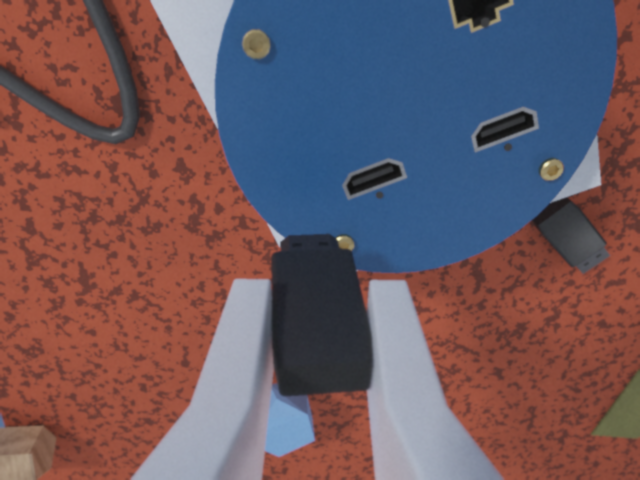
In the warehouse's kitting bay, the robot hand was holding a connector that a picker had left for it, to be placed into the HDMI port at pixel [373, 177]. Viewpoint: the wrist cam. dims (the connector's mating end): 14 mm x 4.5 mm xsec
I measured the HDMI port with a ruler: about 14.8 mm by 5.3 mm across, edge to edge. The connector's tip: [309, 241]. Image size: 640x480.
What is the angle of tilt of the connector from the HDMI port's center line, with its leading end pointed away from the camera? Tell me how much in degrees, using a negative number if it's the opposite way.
-5

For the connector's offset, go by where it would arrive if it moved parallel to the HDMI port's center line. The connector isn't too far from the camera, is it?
Yes, it is.

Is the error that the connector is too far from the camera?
Yes

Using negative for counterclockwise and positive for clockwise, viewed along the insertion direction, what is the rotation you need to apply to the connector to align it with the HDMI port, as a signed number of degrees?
-22°

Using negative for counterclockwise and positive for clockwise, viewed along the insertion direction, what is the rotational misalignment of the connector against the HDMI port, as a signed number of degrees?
+22°
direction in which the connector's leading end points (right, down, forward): [-0.09, -0.58, 0.81]
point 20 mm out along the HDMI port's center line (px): [387, 213]
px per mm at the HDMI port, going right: 3.8
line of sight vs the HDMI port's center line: 26 degrees

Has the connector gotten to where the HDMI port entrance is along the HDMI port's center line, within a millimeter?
no
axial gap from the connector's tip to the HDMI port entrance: 15.5 mm
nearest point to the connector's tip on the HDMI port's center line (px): [383, 204]
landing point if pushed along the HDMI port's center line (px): [306, 211]
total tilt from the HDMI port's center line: 5 degrees
